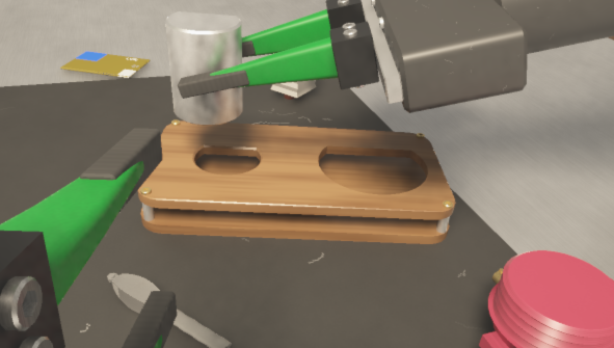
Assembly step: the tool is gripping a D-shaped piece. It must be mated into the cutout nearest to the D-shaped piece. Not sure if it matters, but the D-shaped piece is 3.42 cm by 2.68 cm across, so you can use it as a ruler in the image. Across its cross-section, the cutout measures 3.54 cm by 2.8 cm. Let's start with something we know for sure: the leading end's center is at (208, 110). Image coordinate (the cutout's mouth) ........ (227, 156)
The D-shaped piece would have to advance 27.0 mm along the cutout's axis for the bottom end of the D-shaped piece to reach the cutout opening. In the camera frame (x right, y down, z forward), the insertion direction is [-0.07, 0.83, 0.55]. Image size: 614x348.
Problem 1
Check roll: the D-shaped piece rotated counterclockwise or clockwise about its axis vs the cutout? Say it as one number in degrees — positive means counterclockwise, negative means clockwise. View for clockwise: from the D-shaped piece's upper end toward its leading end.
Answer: -3
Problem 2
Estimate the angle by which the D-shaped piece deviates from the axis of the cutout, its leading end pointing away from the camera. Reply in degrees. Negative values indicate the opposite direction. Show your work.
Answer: If it were straight, the D-shaped piece would be seen about 65° from end-on
It's seen about 63° from end-on
Its upper end leans 65 - 63 = 2° toward the camera, so its leading end points away from the camera
Answer: 2
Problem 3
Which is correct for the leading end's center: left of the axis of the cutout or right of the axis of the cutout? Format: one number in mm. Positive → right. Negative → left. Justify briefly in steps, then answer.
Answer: Leading end at (208, 110), cutout at (227, 156)
Gap along the axis ≈ 27.0 mm
Pushed straight in, it lands at (210, 156)
Its miss has a component of 17.1 px left
Scale that way ≈ 1.9 px/mm
Offset = 17.1 / 1.9 = 9.0 mm
Answer: -9.0
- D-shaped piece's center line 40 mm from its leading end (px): (204, 32)
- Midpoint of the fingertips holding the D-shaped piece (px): (188, 72)
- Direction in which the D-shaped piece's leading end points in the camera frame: [-0.07, 0.82, 0.57]
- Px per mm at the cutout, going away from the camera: 0.9
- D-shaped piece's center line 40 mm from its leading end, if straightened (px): (205, 32)
